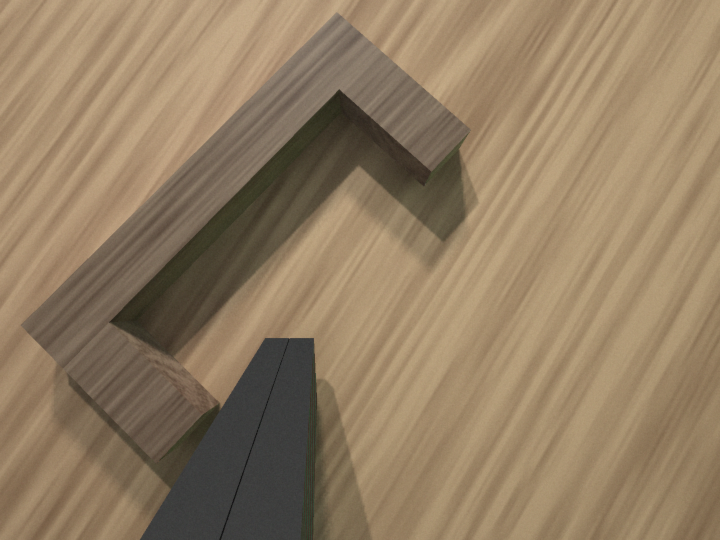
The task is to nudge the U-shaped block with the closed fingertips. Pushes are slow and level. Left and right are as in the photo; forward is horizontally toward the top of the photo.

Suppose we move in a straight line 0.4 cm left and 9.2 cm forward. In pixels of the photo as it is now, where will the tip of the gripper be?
(283, 15)

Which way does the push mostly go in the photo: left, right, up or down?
up

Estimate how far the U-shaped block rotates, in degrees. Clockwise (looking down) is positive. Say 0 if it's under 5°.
-26

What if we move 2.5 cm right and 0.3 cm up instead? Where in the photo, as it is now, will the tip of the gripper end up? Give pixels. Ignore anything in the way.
(394, 366)

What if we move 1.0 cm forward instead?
(293, 325)

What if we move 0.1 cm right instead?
(295, 365)
